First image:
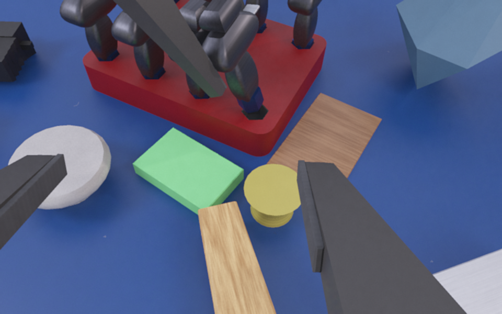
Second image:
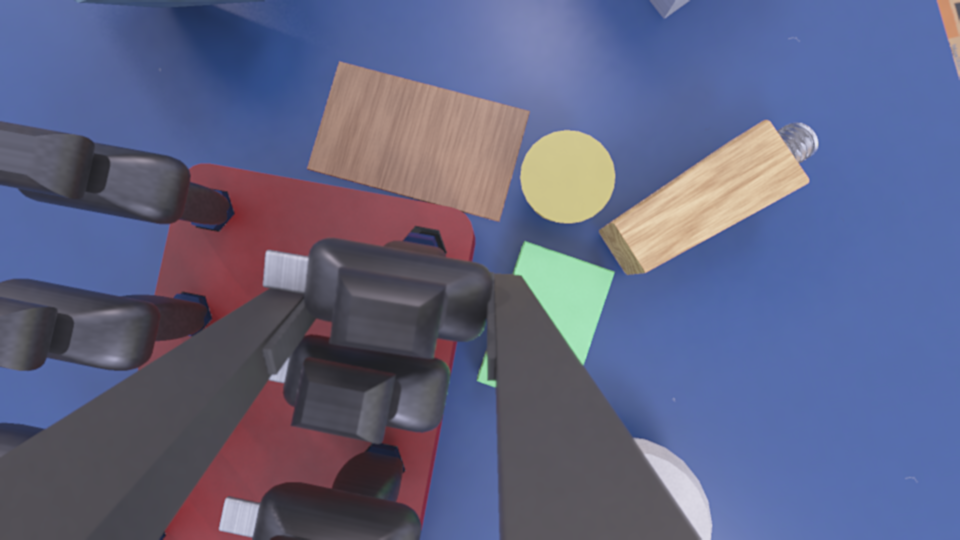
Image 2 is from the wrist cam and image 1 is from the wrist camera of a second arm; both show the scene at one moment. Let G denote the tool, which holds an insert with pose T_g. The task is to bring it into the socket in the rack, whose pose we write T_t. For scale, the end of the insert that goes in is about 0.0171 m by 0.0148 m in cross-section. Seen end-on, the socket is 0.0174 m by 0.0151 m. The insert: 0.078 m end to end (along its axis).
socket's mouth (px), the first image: (255, 111)
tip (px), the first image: (252, 105)
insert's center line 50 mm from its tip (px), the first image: (231, 46)
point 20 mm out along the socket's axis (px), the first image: (256, 89)
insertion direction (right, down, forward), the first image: [-0.03, 0.61, 0.79]
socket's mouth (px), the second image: (423, 248)
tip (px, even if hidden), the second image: (419, 252)
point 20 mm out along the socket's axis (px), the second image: (413, 242)
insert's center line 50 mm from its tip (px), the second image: (402, 286)
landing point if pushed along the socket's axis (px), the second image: (421, 253)
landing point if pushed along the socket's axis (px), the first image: (252, 109)
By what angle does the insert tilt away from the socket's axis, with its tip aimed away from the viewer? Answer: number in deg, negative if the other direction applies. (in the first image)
+1
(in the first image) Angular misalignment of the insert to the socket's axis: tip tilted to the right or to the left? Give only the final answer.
right
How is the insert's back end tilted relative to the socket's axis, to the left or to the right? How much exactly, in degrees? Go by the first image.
left, 15 degrees
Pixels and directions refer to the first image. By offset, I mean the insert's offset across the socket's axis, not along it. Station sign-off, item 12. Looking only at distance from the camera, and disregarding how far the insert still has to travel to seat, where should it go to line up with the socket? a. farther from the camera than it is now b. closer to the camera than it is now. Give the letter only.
b
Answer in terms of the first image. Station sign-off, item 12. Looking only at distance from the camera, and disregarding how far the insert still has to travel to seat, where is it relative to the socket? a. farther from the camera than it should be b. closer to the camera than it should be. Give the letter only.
a
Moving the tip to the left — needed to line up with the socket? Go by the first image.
no
